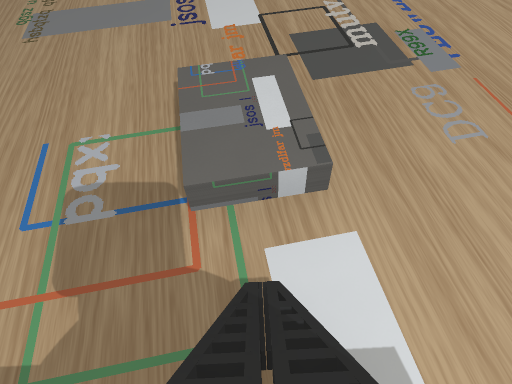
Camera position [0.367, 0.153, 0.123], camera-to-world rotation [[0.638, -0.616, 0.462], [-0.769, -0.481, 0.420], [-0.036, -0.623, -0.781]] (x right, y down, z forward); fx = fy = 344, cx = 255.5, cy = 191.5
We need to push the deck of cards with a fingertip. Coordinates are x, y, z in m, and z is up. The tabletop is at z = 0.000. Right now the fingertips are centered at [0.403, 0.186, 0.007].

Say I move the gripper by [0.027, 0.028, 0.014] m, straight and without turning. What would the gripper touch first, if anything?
Nothing
